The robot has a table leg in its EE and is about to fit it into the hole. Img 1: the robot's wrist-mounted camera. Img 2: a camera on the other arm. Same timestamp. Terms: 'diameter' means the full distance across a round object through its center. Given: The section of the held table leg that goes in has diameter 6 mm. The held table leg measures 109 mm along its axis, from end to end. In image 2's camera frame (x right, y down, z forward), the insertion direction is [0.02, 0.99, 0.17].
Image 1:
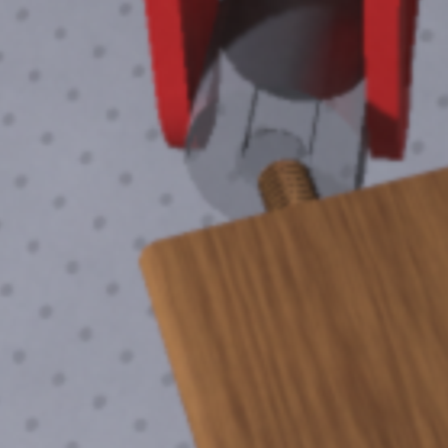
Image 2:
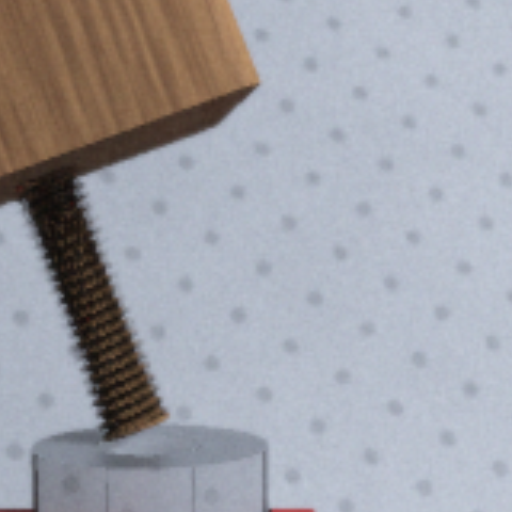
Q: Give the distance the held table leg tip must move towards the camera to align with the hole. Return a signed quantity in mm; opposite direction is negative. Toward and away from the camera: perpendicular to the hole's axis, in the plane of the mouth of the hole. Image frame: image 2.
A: 1
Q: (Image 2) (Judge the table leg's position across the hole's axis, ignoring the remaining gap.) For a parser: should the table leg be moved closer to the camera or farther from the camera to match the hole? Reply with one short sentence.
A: It should be moved closer to the camera.
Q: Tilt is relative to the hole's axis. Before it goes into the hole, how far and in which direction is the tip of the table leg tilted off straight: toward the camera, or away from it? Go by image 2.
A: 5° toward the camera
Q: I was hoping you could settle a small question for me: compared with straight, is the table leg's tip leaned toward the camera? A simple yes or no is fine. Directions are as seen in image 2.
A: Yes
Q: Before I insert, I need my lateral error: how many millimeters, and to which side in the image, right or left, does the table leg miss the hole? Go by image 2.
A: 1 mm, left
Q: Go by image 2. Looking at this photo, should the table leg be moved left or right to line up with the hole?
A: It should be moved right.
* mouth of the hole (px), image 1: (275, 162)
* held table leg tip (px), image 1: (284, 179)
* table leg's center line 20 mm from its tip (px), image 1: (330, 312)
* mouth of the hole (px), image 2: (149, 445)
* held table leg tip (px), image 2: (137, 429)
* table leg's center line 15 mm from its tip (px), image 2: (72, 253)
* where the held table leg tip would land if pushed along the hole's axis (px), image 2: (137, 442)
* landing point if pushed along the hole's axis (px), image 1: (285, 173)
